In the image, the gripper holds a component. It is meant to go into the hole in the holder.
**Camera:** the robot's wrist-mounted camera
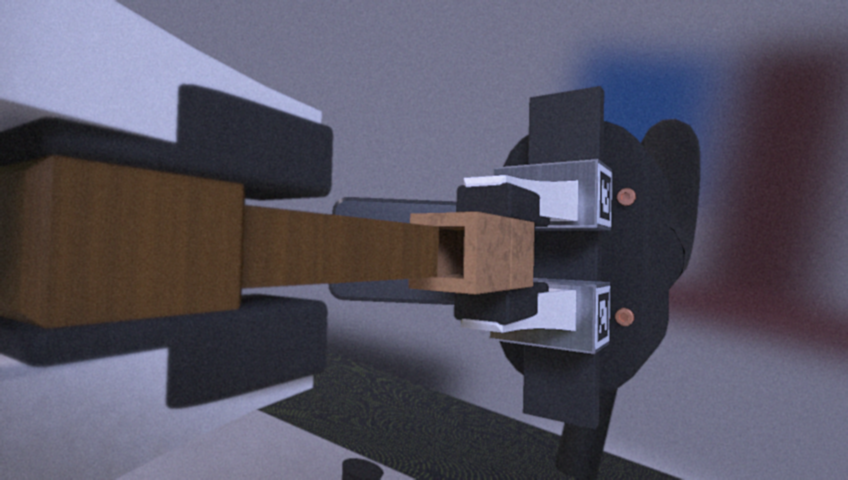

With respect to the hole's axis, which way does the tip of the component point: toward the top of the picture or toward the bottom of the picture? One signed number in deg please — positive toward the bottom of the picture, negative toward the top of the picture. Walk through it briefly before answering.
Tip at (417, 251)
30 mm back along its center line: (250, 246)
If it were straight, that would be at (250, 246)
The difference has a component of 0.0 px toward the top of the picture
At about 9.93 px/mm, that's 0.0 / 9.93 = 0.0 mm
Its rear end leans asin(0.0 / 30) = 0° that way
So: 0

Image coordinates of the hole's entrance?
(441, 251)

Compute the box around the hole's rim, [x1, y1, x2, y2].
[419, 225, 465, 279]

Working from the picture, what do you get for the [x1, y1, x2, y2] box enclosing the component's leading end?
[396, 226, 438, 277]

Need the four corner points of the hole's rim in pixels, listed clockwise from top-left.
(420, 226), (465, 225), (463, 279), (419, 276)

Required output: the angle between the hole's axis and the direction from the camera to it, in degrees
31

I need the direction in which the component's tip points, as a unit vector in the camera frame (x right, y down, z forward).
[0.55, 0.03, 0.84]

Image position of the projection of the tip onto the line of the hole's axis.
(417, 251)

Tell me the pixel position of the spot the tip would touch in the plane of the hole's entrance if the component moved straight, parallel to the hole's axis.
(441, 251)
